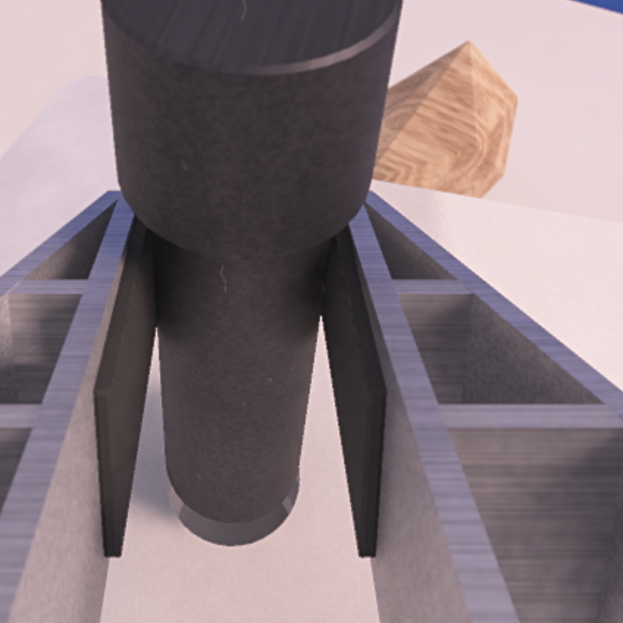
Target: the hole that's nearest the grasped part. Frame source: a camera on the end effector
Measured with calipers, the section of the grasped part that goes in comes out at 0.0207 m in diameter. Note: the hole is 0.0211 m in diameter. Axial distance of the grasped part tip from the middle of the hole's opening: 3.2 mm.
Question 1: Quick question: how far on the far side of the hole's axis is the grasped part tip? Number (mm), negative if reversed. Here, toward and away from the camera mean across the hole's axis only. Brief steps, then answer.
Tip at (232, 461), hole at (233, 475)
Gap along the axis ≈ 3.2 mm
Pushed straight in, it lands at (233, 469)
Its miss has a component of 5.4 px farther from the camera
Scale that way ≈ 6.36 px/mm
Offset = 5.4 / 6.36 = 0.8 mm
Final answer: 0.8

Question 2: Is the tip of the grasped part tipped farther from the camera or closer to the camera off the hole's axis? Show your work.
Tip at (232, 461)
50 mm back along its center line: (240, 255)
If it were straight, that would be at (218, 281)
The difference has a component of 24.2 px farther from the camera
At about 7.19 px/mm, that's 24.2 / 7.19 = 3.4 mm
Its top leans asin(3.4 / 50) = 4° that way, so its tip points closer to the camera
Final answer: closer

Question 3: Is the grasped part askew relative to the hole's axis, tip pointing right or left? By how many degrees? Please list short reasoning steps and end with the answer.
Tip at (232, 461)
50 mm back along its center line: (240, 255)
If it were straight, that would be at (218, 281)
The difference has a component of 24.1 px right
At about 8.56 px/mm, that's 24.1 / 8.56 = 2.8 mm
Its top leans asin(2.8 / 50) = 3° that way, so its tip points left
Final answer: left, 3°

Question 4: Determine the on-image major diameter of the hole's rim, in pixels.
135 px

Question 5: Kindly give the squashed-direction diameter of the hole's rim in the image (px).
133 px

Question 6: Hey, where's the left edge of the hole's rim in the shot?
(166, 481)

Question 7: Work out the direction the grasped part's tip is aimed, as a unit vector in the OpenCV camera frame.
[-0.02, 0.75, 0.66]
